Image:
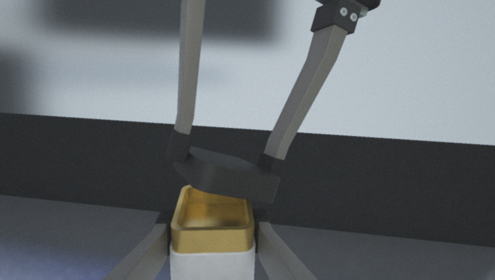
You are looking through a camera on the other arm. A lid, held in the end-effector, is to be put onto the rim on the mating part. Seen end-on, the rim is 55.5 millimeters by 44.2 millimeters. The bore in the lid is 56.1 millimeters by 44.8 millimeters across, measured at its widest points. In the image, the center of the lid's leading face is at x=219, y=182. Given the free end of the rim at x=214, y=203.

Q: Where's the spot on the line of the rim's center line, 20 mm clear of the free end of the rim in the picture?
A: x=214, y=173
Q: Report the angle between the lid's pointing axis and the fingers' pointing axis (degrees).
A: 0
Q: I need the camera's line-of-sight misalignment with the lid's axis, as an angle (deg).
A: 79
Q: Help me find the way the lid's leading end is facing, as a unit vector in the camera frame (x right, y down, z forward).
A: [-0.28, 0.96, 0.02]
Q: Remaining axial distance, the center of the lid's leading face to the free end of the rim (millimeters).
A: 13.1 mm
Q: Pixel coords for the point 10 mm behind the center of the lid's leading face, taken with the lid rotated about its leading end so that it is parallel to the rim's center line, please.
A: x=219, y=166
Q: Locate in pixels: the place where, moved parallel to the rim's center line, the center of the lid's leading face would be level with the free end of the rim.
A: x=219, y=202
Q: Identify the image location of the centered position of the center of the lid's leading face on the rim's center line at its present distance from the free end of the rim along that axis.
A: x=214, y=184
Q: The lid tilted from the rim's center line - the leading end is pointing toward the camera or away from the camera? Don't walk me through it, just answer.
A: toward
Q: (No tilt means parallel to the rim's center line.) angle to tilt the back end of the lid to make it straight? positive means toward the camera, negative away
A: +13°
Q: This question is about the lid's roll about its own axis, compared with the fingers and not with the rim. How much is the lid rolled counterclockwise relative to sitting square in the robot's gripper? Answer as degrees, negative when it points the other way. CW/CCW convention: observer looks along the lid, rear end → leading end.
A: 4
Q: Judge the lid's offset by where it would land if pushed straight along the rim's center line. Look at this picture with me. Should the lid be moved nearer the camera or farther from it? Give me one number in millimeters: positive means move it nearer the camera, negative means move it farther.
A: +2.2 mm
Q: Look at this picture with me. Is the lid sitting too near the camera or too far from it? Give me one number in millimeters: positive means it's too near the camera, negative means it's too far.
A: -2.2 mm
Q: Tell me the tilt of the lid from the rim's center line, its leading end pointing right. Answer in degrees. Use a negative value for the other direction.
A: -16
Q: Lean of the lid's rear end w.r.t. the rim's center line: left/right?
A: right
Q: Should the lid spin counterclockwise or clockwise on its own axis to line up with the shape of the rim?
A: clockwise
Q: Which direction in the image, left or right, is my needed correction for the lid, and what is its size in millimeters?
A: Left, 3.1 mm
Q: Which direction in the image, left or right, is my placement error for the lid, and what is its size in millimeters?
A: Right, 3.1 mm
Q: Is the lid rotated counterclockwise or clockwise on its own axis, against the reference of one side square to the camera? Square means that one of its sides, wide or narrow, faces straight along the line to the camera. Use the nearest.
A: counterclockwise
